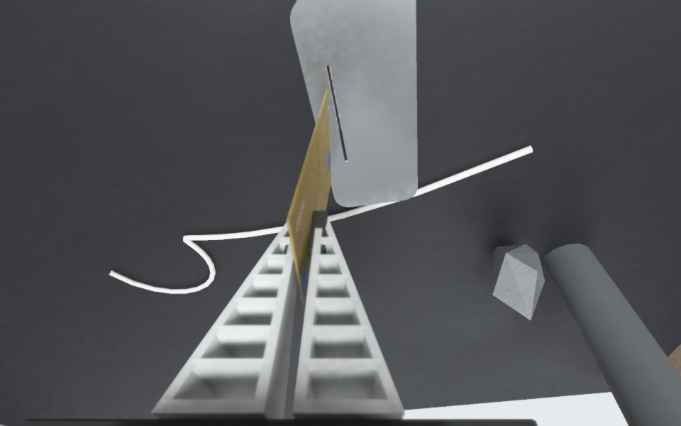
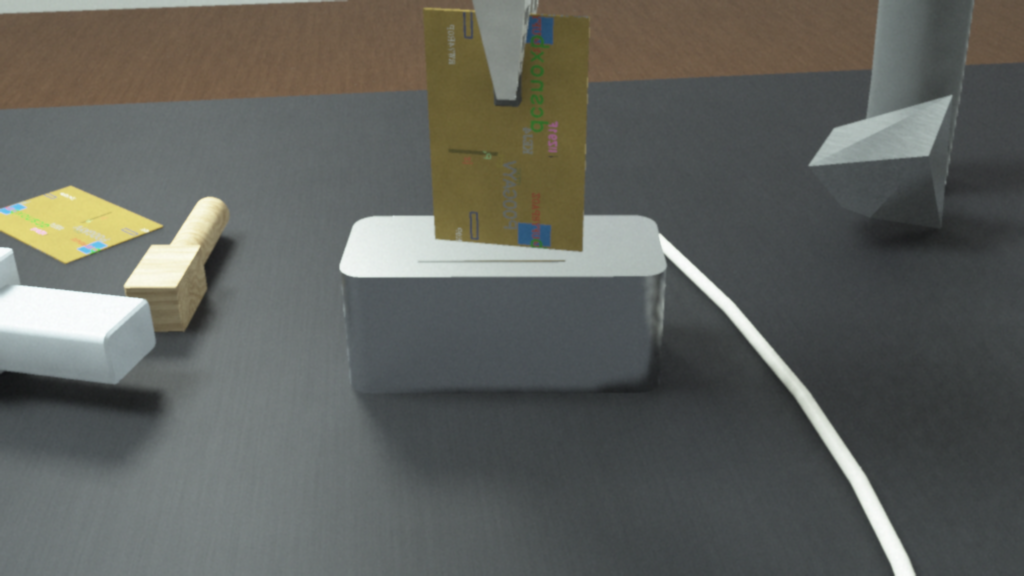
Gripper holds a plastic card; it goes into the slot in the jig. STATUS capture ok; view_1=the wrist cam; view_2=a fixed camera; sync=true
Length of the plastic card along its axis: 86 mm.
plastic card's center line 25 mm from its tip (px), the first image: (322, 168)
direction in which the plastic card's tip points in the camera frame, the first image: [0.09, -0.70, 0.71]
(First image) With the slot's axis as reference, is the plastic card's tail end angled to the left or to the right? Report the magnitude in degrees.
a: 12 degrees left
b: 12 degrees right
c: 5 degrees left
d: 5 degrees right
c
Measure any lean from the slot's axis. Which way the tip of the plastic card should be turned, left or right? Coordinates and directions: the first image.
It should be turned to the left.
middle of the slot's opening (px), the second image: (491, 261)
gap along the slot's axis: 0.92 cm
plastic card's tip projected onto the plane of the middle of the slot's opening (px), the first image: (329, 131)
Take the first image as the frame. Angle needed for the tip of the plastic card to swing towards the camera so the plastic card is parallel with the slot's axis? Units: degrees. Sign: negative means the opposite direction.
-1
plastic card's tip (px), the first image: (329, 140)
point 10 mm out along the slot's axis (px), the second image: (490, 236)
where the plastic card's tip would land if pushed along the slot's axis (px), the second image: (508, 268)
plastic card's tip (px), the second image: (508, 245)
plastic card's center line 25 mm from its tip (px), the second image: (507, 183)
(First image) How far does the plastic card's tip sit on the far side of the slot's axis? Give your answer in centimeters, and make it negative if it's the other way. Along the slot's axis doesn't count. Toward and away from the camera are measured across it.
+0.77
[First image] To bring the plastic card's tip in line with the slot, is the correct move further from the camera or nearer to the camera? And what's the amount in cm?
0.77 cm nearer
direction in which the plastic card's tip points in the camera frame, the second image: [0.01, 0.84, 0.54]
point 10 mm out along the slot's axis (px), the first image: (337, 127)
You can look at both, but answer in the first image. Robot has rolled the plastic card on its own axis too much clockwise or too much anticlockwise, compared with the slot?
clockwise
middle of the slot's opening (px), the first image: (338, 118)
